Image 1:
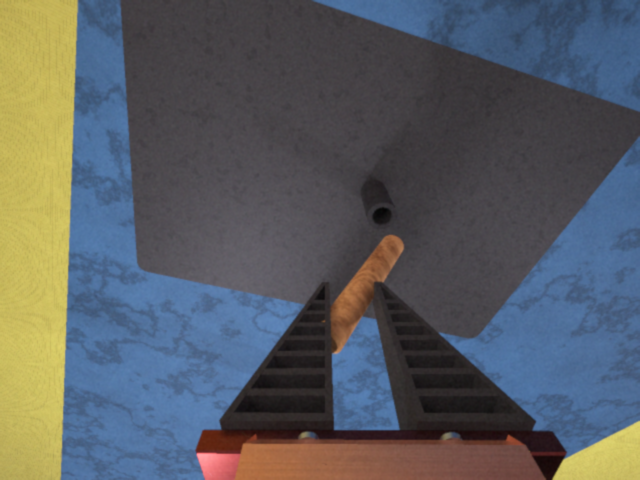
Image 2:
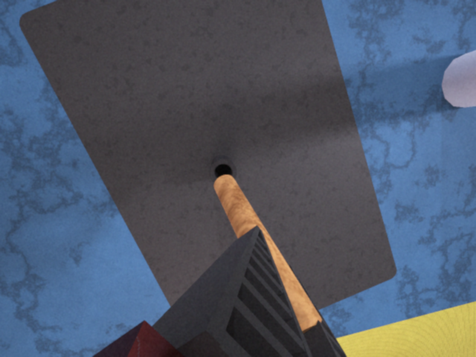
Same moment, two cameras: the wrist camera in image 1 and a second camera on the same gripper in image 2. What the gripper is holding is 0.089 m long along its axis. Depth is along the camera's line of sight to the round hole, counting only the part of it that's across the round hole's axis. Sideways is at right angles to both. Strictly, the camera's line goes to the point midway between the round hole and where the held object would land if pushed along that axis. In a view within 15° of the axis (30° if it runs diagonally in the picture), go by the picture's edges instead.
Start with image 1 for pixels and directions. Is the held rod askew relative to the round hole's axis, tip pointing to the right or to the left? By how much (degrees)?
Right, 25.5 degrees
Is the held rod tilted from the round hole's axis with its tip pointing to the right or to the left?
Right
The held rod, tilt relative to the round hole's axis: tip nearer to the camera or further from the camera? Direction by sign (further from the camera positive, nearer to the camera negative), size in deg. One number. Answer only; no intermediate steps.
14.0
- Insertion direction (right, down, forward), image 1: [0.01, -0.52, 0.85]
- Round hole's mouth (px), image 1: (382, 216)
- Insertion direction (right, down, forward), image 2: [-0.09, -0.17, 0.98]
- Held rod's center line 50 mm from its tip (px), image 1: (362, 288)
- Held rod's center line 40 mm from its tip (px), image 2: (248, 227)
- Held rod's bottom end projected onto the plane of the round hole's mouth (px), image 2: (222, 173)
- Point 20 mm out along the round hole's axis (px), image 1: (387, 229)
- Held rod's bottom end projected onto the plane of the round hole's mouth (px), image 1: (382, 215)
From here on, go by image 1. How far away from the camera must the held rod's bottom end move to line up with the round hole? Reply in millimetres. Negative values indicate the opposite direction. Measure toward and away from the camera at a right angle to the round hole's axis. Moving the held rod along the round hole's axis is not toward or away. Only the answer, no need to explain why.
0.9
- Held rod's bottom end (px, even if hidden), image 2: (223, 182)
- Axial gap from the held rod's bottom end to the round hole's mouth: 40.5 mm
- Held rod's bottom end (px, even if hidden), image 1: (393, 244)
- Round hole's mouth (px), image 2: (223, 172)
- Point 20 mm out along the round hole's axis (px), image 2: (224, 176)
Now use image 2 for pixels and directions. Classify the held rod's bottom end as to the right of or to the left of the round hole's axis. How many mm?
Left, 0.8 mm
